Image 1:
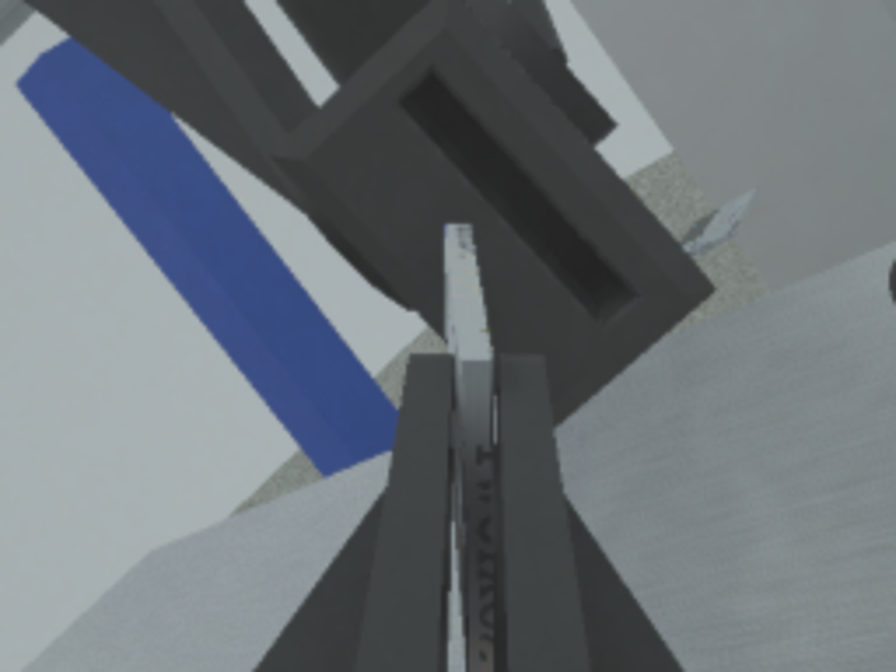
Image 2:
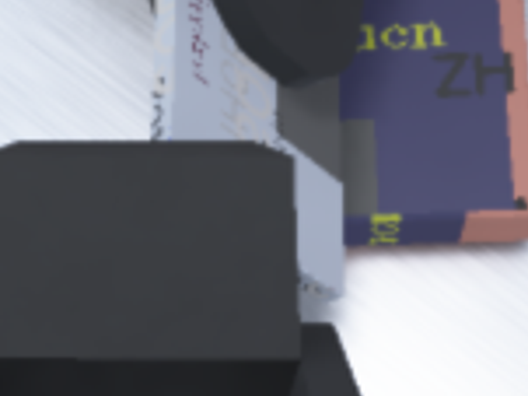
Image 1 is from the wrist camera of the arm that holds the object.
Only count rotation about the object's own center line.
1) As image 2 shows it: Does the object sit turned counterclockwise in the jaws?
no
